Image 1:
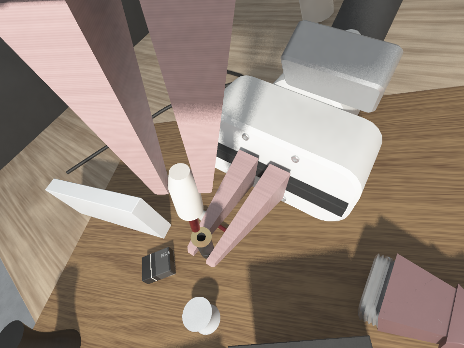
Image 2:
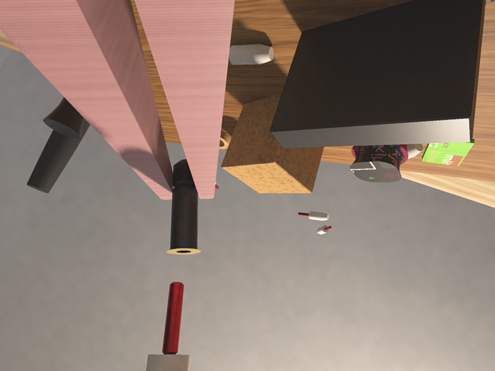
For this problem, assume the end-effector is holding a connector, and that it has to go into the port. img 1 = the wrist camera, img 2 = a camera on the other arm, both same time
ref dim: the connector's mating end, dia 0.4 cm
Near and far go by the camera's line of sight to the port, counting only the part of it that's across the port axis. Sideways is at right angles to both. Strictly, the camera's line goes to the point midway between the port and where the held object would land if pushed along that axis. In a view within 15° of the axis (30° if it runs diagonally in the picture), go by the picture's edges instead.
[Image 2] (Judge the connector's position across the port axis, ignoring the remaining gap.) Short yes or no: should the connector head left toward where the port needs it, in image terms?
No
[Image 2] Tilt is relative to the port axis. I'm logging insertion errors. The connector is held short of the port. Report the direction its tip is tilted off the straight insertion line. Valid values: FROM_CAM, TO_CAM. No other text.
FROM_CAM
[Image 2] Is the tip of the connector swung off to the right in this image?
Yes.
